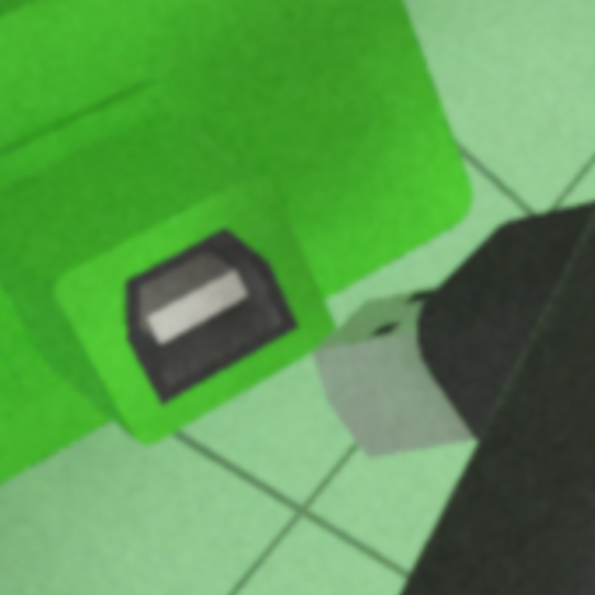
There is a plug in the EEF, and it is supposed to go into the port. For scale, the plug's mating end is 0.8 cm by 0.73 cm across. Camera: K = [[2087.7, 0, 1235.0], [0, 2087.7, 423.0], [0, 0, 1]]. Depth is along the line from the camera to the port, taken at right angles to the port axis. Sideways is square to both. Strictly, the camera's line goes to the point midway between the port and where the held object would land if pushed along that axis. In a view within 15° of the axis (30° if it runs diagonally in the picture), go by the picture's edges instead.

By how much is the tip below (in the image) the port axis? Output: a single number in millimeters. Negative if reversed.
-2.9
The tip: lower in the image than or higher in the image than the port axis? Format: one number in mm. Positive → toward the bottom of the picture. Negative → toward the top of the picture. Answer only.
-2.9
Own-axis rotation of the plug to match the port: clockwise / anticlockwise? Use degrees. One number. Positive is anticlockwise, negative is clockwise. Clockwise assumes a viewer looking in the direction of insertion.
0
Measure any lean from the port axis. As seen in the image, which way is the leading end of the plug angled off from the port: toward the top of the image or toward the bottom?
bottom
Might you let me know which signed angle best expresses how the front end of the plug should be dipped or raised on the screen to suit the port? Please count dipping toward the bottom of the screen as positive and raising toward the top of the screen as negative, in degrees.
-31°
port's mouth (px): (204, 310)
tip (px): (369, 374)
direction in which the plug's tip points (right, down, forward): [-0.89, 0.13, 0.43]
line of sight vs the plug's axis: 43°
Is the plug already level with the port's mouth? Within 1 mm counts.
no
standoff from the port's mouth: 18.7 mm
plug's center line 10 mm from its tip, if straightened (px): (460, 439)
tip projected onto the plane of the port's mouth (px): (218, 265)
